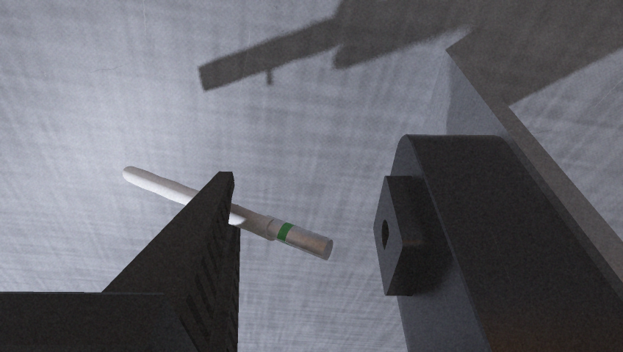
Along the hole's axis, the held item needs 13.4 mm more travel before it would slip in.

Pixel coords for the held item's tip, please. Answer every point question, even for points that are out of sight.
(327, 251)

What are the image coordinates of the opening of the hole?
(385, 235)

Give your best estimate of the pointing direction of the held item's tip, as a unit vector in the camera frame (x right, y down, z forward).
[0.87, 0.26, -0.41]

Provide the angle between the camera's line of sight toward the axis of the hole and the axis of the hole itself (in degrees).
77°

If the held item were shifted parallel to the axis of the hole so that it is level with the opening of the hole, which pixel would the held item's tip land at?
(378, 252)

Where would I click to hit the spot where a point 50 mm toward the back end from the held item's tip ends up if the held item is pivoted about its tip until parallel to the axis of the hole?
(135, 249)

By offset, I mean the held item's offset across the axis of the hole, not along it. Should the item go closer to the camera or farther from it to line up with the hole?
Closer

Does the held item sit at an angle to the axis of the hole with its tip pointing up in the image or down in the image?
Down

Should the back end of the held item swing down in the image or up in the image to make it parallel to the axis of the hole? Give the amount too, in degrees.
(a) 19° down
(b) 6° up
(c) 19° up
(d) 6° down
a

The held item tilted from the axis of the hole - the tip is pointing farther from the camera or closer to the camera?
Closer

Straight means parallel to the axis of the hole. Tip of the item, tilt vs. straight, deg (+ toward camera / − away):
22°

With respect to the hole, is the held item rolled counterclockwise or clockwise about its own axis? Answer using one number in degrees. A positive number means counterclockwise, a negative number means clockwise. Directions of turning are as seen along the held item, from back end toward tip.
-25

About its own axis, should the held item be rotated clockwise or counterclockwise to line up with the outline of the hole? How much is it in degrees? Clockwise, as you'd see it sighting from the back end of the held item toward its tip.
Counterclockwise, 25°

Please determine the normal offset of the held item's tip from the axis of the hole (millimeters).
8.8 mm
